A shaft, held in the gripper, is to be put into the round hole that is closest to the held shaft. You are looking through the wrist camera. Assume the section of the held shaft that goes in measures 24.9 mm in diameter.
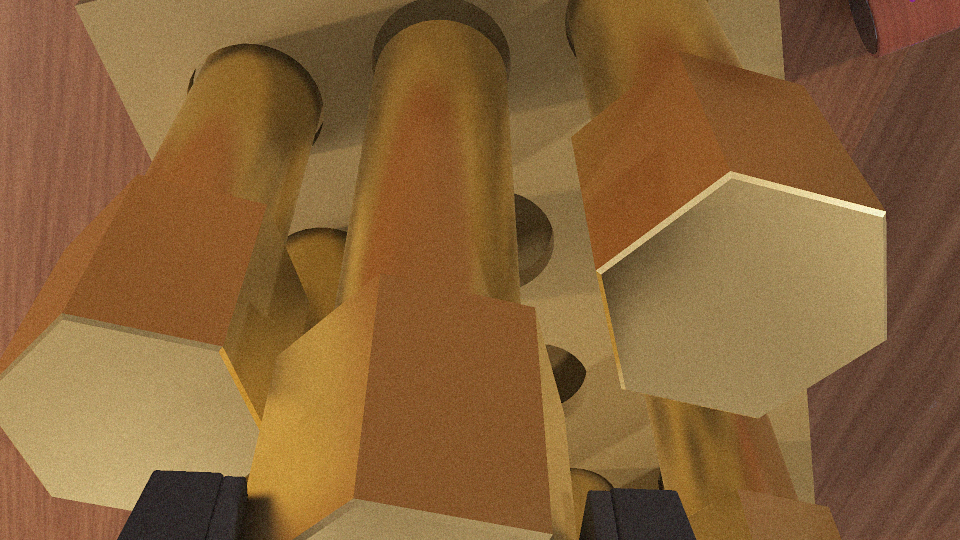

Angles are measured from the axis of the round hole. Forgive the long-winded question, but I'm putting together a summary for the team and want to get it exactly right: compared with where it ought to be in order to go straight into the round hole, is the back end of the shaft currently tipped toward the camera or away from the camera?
Away

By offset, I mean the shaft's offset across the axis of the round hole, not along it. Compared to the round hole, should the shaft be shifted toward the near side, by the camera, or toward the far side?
Toward the near side, 1 mm.
